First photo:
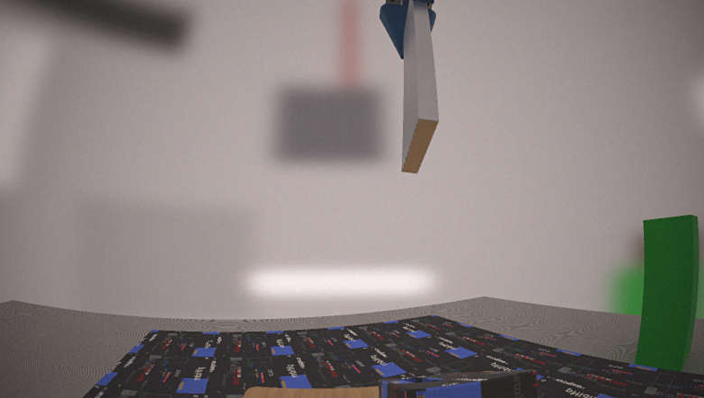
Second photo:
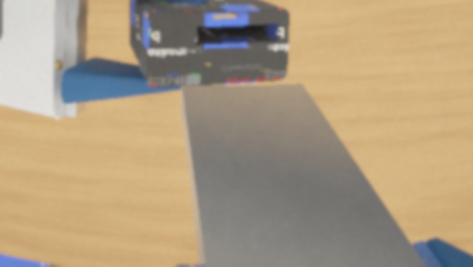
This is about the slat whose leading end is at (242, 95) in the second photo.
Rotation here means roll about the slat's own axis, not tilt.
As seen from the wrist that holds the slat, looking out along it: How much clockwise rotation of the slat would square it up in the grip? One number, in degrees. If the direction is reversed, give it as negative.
0
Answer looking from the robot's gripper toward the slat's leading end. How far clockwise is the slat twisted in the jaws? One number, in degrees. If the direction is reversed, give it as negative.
0
